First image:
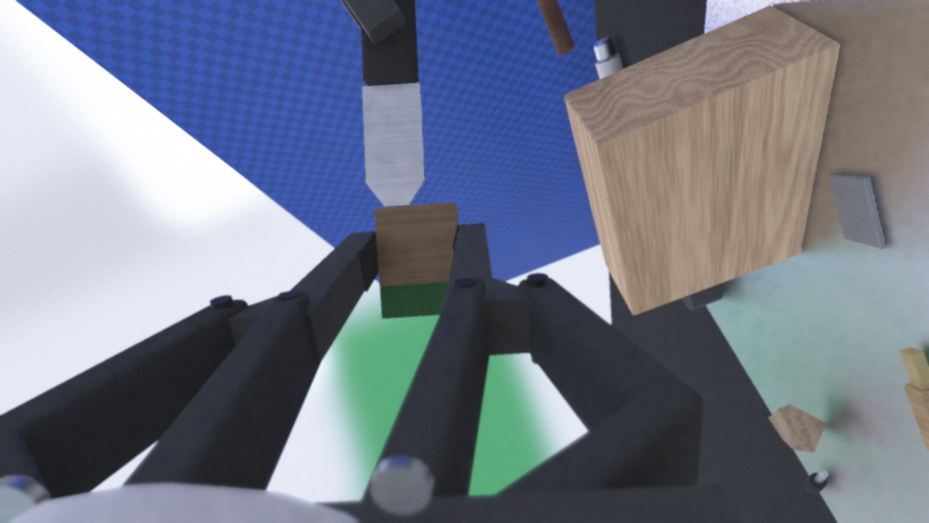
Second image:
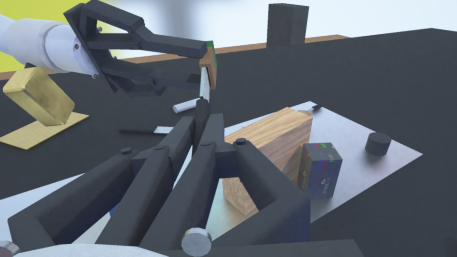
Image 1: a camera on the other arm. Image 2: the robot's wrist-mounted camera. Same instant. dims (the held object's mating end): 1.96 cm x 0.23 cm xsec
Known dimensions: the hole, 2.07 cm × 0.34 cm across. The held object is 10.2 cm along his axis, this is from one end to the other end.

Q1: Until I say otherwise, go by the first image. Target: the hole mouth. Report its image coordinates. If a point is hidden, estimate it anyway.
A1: (416, 206)
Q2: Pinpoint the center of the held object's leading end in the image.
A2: (396, 205)
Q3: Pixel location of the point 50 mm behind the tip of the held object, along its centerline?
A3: (390, 60)
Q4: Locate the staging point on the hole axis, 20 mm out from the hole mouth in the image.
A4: (412, 147)
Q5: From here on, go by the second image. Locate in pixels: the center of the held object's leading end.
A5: (206, 71)
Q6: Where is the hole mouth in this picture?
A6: (207, 77)
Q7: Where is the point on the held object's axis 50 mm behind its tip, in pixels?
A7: (203, 115)
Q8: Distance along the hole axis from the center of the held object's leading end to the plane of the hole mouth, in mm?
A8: 0.9 mm
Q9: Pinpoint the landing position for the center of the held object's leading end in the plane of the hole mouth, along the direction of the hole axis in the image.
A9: (206, 70)
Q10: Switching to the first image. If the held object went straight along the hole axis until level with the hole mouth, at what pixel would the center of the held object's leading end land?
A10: (396, 208)
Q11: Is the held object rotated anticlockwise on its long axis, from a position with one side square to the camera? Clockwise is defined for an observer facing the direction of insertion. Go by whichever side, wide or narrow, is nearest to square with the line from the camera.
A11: No
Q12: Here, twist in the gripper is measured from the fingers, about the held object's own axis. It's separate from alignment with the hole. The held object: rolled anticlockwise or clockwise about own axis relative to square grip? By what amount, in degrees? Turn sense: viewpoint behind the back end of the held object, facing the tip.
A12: Anticlockwise, 2 degrees
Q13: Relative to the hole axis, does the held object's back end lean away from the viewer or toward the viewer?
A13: Away
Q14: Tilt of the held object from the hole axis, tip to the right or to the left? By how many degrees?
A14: Left, 1 degree
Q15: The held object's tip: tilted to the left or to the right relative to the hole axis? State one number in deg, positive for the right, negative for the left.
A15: -1
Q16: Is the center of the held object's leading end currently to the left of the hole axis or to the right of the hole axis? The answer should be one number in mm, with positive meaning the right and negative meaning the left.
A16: -6.6
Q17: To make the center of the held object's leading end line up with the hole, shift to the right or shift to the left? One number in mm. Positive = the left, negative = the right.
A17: -6.6
